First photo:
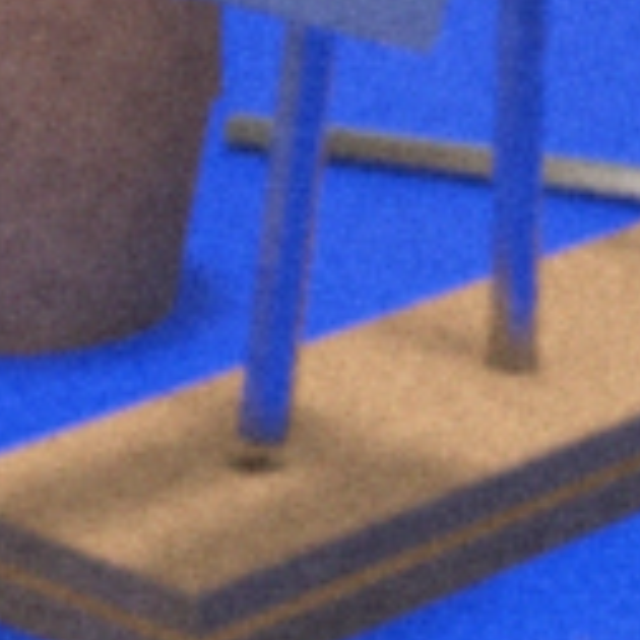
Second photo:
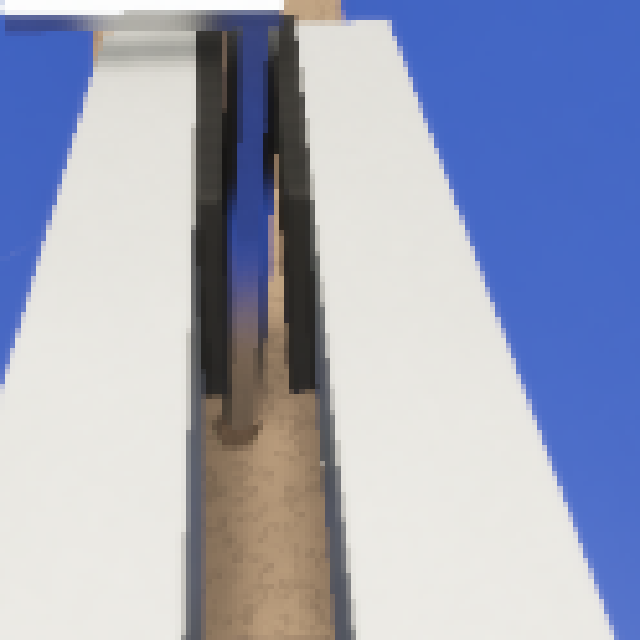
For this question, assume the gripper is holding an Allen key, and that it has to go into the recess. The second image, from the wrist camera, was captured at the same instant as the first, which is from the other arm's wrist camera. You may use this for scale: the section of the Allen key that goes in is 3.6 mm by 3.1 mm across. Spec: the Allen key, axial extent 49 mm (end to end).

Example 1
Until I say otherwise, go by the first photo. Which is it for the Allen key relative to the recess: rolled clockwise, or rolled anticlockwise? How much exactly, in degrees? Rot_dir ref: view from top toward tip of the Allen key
Can't tell exactly from this view: probably between 7 degrees clockwise and 22 degrees anticlockwise. A closer look or another angle would help.
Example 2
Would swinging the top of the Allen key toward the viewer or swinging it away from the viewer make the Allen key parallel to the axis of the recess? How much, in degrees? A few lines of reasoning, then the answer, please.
If it were straight, the Allen key would be seen about 69° from end-on
It's seen about 72° from end-on
Its top leans 72 - 69 = 3° away from the viewer, so its tip points toward the viewer
So: Toward, 3 degrees
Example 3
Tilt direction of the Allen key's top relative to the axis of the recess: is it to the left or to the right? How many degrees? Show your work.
Tip at (262, 440)
20 mm back along its center line: (299, 136)
If it were straight, that would be at (262, 139)
The difference has a component of 37.5 px to the right
At about 16.04 px/mm, that's 37.5 / 16.04 = 2.3 mm
Its top leans asin(2.3 / 20) = 7° that way, so its tip points to the left
So: Right, 7 degrees
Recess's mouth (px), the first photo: (255, 463)
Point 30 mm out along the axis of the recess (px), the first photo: (254, 6)
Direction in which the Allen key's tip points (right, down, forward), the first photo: [-0.11, 0.91, 0.41]
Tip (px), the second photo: (242, 413)
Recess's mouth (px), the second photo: (237, 424)
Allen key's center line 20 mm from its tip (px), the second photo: (246, 260)
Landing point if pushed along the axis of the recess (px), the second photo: (242, 422)
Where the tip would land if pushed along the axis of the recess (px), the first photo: (262, 464)
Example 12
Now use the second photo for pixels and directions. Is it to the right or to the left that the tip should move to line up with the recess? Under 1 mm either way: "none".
none
